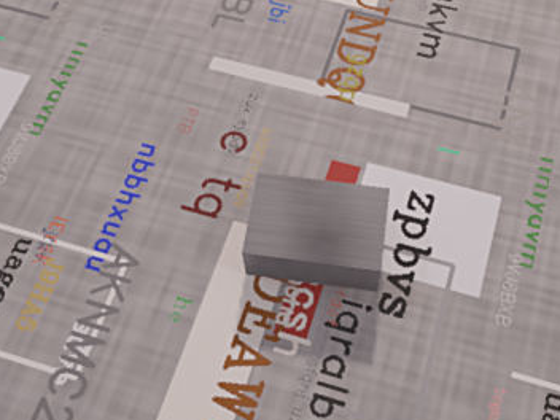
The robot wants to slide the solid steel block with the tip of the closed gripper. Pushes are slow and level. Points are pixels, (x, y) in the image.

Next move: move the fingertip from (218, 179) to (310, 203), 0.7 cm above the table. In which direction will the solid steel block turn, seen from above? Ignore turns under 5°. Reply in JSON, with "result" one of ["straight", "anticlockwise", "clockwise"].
{"result": "clockwise"}
